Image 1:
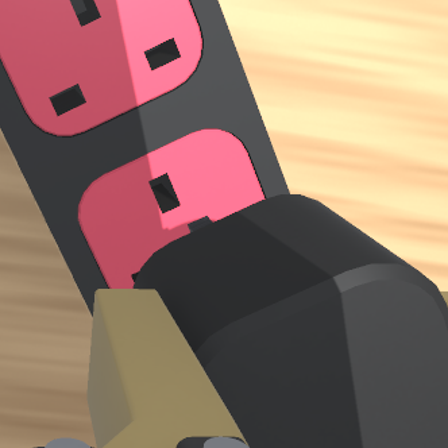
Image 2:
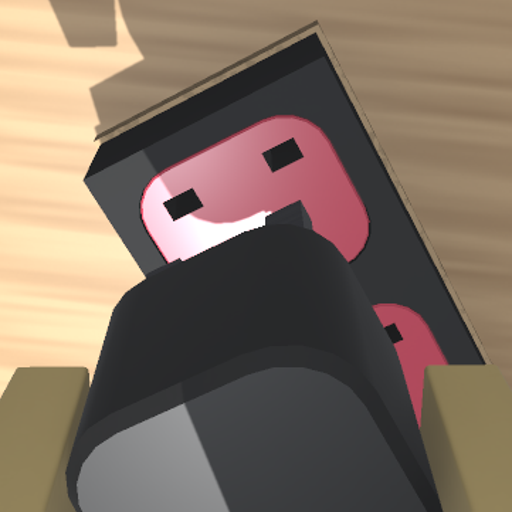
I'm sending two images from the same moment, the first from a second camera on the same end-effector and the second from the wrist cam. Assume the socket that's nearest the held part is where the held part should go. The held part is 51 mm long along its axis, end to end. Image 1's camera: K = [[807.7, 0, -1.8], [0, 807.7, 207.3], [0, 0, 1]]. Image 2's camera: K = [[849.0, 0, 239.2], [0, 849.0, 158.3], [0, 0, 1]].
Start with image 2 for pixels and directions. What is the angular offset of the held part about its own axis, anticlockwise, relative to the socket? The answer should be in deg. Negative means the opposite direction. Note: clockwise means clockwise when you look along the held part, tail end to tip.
0.0
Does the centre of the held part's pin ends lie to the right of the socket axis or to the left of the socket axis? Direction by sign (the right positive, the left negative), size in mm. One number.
-0.1
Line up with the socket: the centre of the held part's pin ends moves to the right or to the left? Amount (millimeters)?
right, 0.1 mm
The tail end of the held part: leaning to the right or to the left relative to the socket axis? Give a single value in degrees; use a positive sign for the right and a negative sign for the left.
0.0
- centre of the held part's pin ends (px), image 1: x=217, y=269
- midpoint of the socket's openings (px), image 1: x=176, y=221
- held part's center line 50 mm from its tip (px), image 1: x=335, y=412
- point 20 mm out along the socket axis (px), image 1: x=203, y=254
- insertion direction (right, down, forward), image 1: [-0.06, -0.31, 0.95]
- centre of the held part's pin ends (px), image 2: x=255, y=291
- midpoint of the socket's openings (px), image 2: x=255, y=219
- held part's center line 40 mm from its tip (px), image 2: x=256, y=453
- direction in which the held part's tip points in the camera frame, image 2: [0.01, -0.35, 0.94]
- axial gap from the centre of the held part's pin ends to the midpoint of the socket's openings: 28.1 mm
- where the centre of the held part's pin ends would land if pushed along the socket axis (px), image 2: x=254, y=220
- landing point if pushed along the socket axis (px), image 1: x=177, y=221
